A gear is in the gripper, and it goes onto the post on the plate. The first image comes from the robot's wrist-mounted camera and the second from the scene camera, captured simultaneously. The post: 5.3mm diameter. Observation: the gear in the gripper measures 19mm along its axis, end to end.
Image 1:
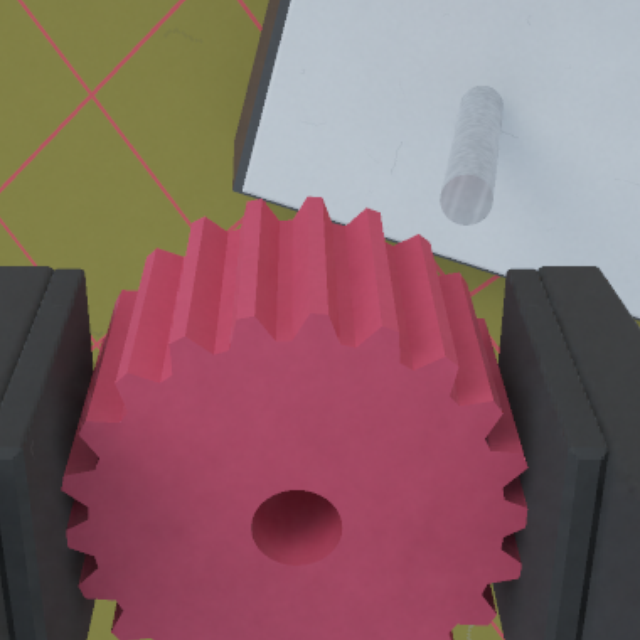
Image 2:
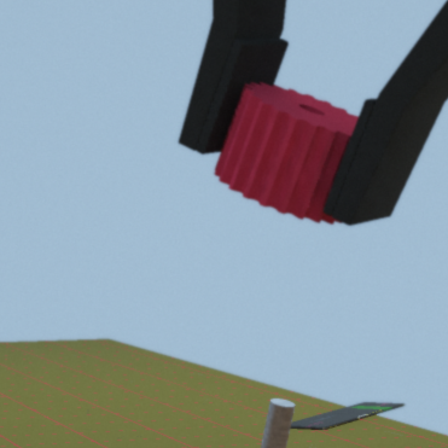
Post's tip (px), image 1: (466, 200)
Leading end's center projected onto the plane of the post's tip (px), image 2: (240, 388)
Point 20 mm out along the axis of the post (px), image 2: (301, 312)
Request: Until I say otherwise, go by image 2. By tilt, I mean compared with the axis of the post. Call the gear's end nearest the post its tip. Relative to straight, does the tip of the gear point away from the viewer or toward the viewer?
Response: away
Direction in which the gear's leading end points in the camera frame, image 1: [0.00, -0.52, 0.85]
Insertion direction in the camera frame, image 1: [0.16, -0.51, 0.84]
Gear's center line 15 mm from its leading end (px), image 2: (305, 128)
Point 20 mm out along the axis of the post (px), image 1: (453, 277)
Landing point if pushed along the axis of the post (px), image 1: (365, 193)
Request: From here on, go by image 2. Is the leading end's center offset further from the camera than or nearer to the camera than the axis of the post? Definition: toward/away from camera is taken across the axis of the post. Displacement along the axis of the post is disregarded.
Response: Further
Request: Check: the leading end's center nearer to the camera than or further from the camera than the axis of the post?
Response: Further
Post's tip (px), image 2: (282, 402)
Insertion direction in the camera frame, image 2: [-0.20, 0.95, 0.22]
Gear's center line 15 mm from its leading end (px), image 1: (296, 492)
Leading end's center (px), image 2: (280, 194)
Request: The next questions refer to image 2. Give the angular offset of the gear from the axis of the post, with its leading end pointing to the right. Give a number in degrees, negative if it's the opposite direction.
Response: -9
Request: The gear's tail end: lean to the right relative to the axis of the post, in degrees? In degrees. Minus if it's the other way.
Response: 9
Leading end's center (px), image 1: (296, 384)
